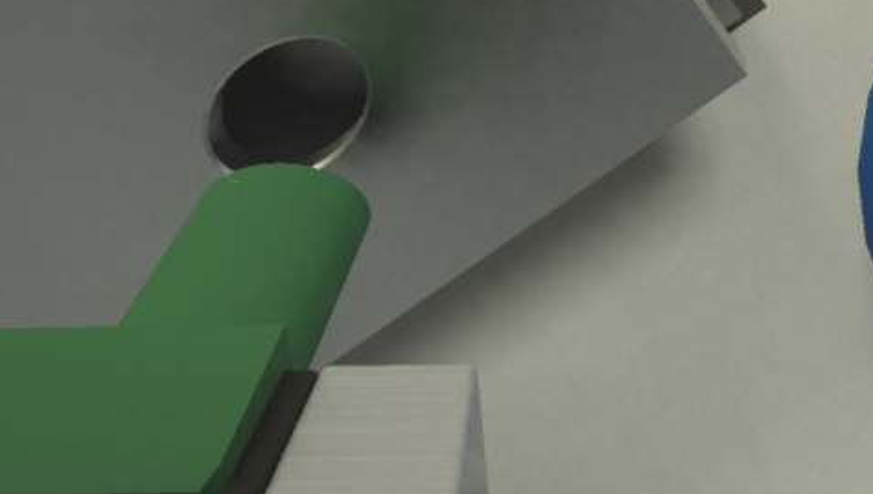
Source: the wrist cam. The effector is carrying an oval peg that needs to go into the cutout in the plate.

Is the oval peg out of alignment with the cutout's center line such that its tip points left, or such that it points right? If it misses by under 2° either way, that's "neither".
neither
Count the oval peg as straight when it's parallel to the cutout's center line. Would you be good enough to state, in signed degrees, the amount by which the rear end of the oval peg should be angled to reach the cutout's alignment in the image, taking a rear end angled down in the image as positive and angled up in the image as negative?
-2°
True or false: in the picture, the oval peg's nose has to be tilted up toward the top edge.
False
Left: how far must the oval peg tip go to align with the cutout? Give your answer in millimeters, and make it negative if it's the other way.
2
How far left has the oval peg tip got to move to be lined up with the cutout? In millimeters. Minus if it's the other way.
2
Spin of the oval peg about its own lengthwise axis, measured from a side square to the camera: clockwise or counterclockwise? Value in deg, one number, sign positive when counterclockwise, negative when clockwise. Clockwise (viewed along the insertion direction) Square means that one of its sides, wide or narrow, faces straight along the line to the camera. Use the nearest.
33
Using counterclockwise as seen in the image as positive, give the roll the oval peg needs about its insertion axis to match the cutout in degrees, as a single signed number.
34
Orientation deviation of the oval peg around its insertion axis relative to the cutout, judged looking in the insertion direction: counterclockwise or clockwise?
clockwise
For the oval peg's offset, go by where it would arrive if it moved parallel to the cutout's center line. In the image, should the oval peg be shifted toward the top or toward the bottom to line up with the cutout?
Toward the top
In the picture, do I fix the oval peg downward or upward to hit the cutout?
Fix it upward in the picture.
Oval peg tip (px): [285, 212]
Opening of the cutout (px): [286, 111]
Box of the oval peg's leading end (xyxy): [198, 163, 370, 260]
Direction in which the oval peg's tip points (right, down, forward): [-0.02, -0.50, 0.86]
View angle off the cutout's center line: 22°
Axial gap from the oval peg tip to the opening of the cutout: 12 mm
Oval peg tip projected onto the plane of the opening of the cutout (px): [315, 162]
